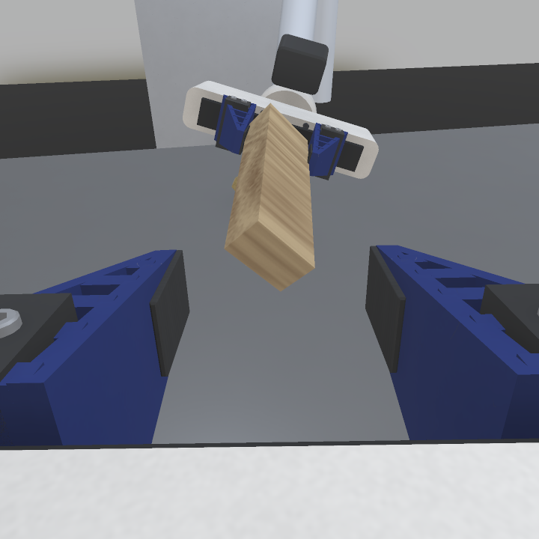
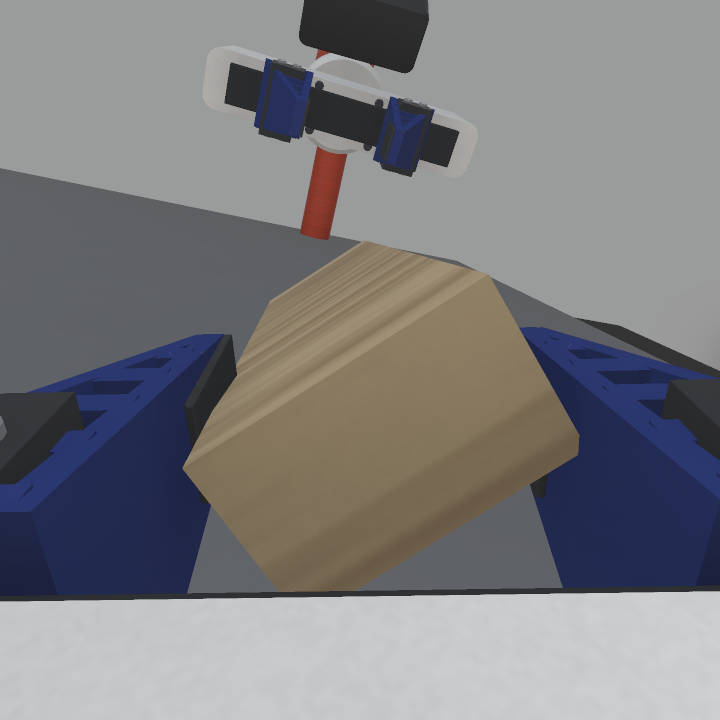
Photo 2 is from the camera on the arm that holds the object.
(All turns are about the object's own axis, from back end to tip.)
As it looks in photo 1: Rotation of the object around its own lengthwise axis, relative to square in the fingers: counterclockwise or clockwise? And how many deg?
Clockwise, 30.8°
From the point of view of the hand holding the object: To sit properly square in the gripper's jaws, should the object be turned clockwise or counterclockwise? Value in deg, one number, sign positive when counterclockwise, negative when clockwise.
-30.8
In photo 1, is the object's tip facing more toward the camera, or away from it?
Toward
